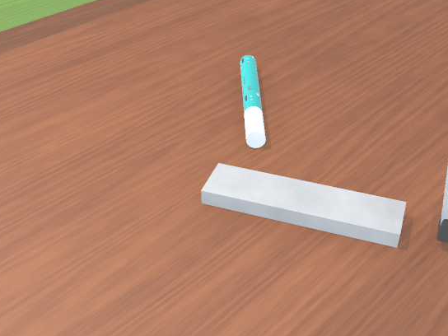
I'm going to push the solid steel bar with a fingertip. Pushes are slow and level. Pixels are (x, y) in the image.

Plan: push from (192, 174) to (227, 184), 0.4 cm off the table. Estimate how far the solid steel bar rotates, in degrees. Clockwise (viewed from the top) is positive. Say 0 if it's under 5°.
0
